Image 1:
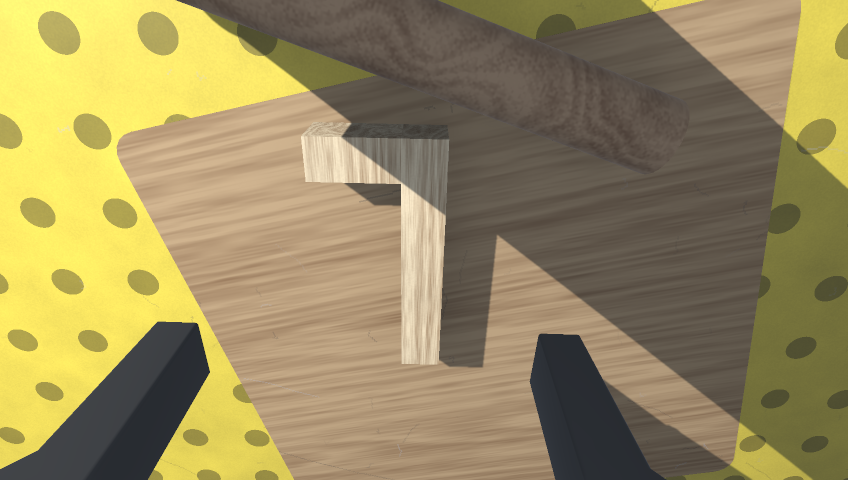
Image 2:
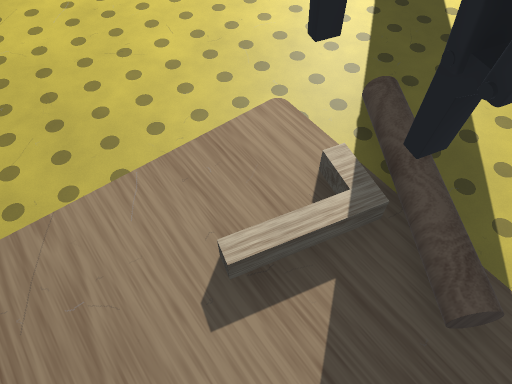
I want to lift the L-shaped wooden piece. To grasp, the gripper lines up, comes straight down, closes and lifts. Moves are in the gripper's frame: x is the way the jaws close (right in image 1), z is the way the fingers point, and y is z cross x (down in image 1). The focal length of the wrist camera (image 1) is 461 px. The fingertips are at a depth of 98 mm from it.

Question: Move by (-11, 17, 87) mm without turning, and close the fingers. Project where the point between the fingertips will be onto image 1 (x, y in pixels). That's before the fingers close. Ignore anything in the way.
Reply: (367, 234)

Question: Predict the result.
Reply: It's held firmly, and lifts cleanly.
